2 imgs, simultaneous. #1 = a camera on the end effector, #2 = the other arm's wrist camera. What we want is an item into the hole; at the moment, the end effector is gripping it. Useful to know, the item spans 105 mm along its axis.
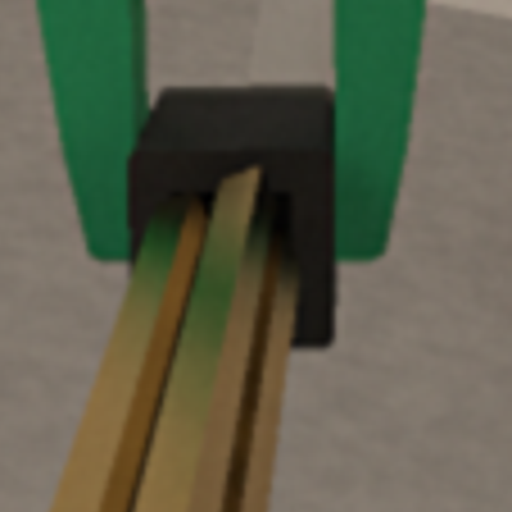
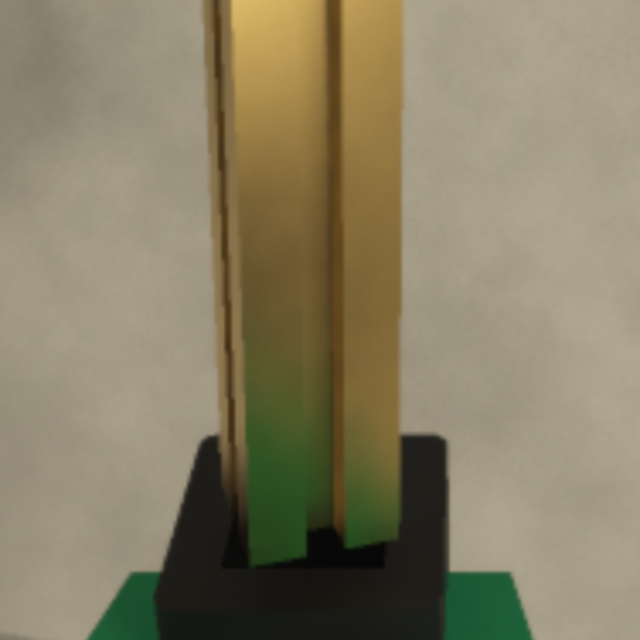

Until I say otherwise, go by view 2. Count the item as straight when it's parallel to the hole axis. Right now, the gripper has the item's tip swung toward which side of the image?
Left
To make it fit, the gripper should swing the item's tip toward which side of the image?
Right
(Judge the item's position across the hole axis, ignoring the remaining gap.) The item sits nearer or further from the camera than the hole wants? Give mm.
Nearer, 2.2 mm.
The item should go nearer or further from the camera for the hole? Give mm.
Further, 2.2 mm.
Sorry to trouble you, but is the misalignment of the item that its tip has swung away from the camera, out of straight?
No
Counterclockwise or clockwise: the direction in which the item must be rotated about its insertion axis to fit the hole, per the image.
clockwise
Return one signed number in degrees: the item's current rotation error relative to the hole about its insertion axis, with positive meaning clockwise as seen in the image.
-20.2
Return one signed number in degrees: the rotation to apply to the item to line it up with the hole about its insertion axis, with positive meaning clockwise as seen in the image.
20.2
